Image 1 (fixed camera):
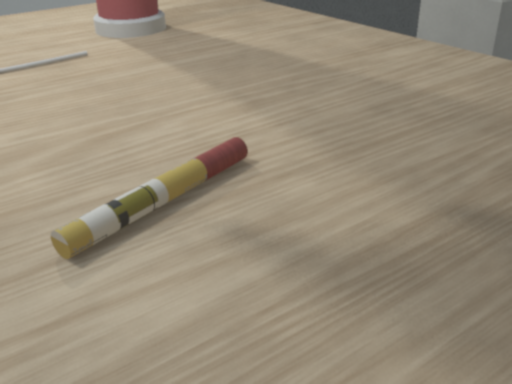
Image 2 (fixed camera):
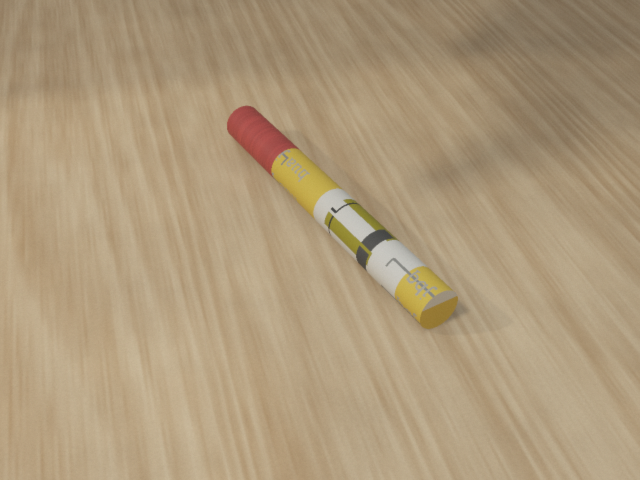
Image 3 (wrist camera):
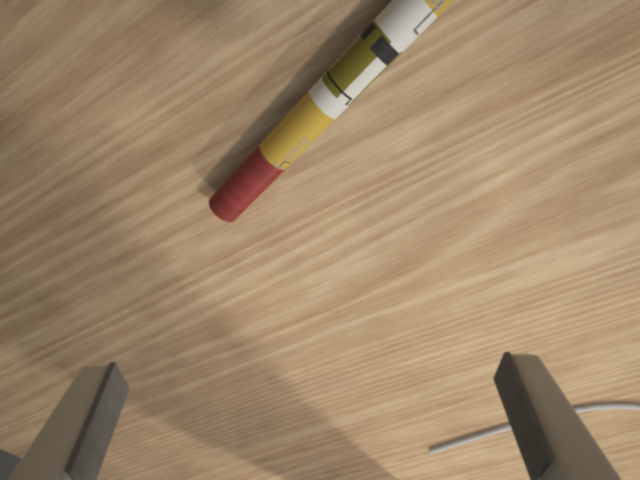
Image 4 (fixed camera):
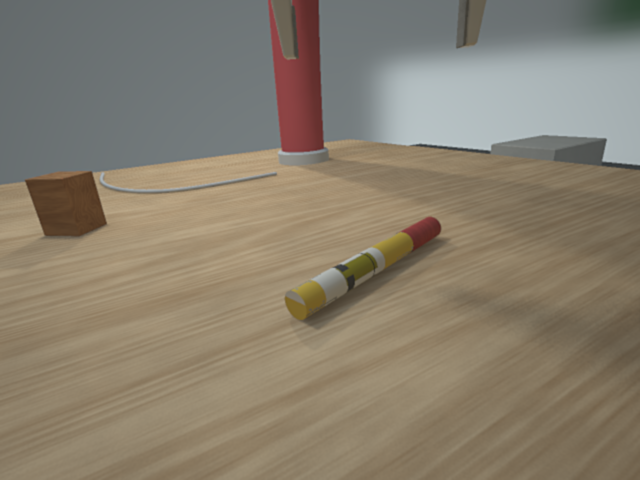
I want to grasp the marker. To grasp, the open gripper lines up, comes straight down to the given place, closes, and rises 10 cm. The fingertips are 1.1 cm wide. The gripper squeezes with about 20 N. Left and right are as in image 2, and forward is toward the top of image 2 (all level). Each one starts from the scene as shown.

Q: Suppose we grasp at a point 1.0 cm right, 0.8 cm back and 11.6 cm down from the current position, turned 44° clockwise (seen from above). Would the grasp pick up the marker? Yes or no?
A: Yes

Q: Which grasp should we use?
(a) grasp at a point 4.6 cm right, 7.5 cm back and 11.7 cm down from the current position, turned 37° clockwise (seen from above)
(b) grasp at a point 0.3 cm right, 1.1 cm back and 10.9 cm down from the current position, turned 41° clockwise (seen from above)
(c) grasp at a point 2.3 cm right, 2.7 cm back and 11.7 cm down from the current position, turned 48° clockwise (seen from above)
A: (c)

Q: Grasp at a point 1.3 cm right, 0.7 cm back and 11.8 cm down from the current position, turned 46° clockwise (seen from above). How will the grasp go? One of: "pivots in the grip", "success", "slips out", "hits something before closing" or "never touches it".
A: success

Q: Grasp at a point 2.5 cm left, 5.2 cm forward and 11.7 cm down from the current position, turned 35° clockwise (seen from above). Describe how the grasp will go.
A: It's held firmly, and lifts cleanly.

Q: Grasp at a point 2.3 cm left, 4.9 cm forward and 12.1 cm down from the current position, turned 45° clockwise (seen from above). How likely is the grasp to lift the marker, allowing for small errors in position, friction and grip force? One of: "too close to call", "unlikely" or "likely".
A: likely

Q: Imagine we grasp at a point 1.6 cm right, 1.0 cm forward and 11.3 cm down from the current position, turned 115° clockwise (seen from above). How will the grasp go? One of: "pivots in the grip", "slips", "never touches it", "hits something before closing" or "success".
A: hits something before closing

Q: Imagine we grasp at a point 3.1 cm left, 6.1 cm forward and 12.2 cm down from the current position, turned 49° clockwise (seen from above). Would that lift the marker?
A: No

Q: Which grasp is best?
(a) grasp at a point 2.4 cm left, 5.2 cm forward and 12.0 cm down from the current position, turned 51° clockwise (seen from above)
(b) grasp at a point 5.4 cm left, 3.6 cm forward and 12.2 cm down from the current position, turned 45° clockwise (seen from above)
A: (a)
